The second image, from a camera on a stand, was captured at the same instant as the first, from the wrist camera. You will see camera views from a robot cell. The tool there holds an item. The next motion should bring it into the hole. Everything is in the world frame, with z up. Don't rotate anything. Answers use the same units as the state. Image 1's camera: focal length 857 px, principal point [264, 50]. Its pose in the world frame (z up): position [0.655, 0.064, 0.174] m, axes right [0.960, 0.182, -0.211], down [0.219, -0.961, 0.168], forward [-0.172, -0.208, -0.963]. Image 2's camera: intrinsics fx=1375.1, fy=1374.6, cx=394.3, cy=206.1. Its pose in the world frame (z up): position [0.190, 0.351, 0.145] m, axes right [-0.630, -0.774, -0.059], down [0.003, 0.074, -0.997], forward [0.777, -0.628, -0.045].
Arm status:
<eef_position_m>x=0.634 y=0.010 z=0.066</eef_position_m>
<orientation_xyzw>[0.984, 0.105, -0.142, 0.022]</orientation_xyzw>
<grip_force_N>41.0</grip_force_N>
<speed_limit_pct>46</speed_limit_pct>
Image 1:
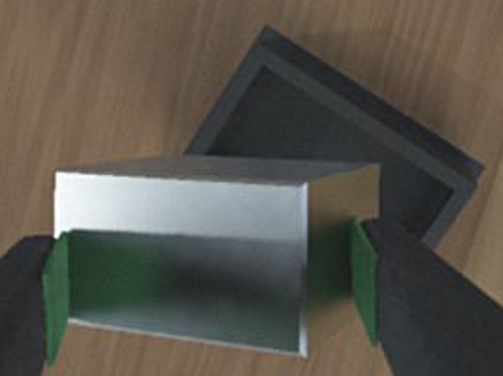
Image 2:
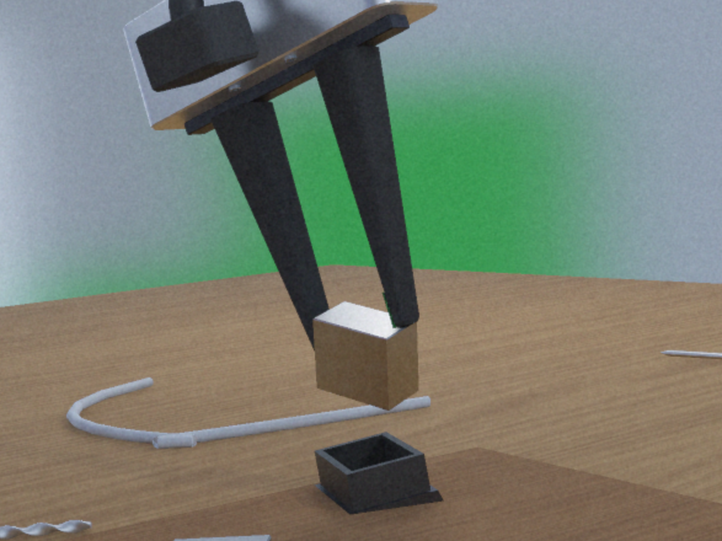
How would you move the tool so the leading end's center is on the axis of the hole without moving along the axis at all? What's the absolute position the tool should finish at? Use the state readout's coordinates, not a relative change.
x=0.640 y=0.012 z=0.066
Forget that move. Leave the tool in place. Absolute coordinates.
x=0.634 y=0.010 z=0.066
